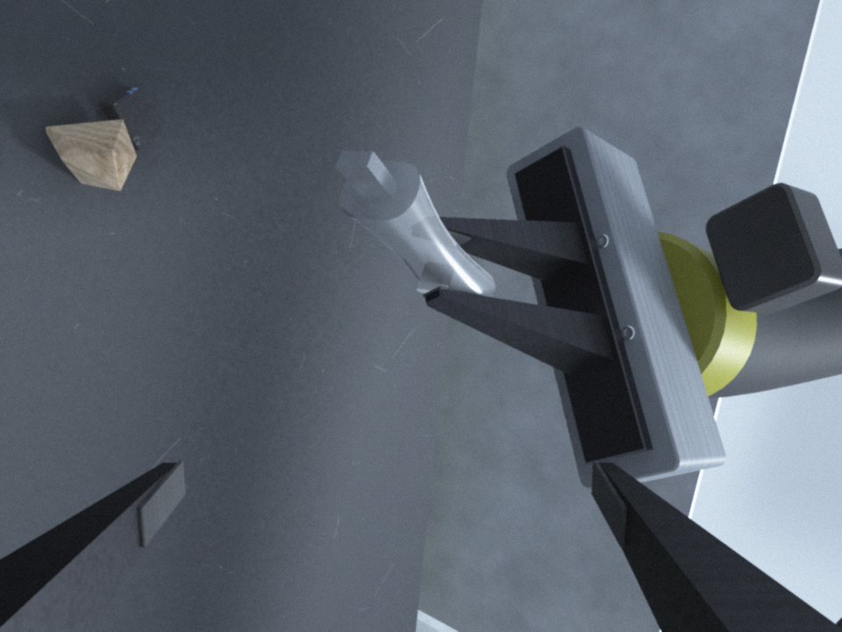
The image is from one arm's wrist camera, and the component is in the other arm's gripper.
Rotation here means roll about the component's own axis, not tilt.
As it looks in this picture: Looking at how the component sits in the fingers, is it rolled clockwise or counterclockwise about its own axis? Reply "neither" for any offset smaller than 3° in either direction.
Clockwise
